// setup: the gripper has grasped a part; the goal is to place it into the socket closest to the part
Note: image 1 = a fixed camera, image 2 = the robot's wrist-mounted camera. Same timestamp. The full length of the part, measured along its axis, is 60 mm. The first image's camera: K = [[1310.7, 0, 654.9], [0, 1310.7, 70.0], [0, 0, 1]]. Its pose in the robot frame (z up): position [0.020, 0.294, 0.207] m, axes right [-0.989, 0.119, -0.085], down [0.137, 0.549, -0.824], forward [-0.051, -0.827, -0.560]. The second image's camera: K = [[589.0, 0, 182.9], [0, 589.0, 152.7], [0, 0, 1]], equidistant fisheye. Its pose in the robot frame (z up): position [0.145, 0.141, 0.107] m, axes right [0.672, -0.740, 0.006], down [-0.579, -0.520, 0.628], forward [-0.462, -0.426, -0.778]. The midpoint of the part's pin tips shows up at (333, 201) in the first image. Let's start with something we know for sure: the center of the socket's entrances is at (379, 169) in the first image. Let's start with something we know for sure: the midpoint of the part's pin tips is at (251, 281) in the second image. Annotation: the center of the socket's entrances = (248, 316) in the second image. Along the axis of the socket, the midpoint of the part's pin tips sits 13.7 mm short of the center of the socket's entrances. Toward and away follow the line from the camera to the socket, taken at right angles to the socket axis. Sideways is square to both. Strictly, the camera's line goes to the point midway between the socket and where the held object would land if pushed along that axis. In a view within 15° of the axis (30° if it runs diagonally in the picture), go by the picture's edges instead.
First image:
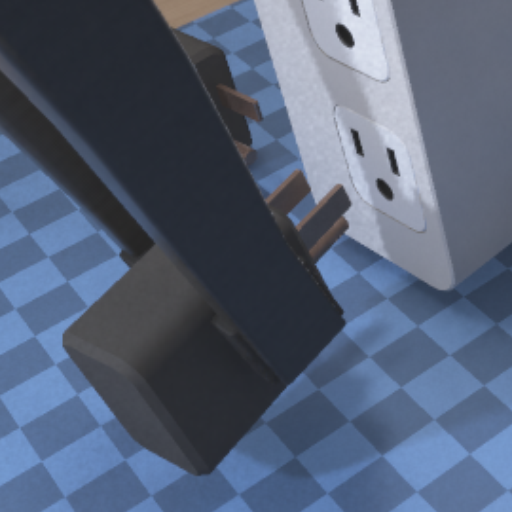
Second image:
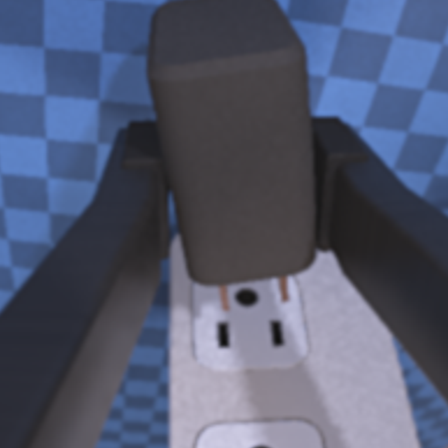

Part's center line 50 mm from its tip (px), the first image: (169, 372)
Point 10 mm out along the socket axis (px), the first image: (345, 192)
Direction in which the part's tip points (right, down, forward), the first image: [0.51, -0.62, 0.59]
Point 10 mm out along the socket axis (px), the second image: (251, 291)
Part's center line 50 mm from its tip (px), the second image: (225, 75)
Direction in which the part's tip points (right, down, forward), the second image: [0.16, 0.85, 0.51]
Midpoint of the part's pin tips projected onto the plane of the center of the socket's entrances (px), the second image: (247, 316)
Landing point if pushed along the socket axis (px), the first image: (380, 169)
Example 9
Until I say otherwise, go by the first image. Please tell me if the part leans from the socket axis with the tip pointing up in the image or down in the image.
Up
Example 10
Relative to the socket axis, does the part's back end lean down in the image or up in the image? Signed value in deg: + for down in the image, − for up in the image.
11
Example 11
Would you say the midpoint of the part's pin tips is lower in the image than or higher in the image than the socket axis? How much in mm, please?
Lower, 0.1 mm
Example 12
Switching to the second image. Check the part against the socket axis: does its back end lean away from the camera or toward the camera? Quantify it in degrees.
Away, 7°
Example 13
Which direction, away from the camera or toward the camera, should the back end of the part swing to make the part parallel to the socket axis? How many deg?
Toward, 7°
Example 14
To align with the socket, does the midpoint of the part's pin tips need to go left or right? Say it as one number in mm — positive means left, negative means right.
-0.2
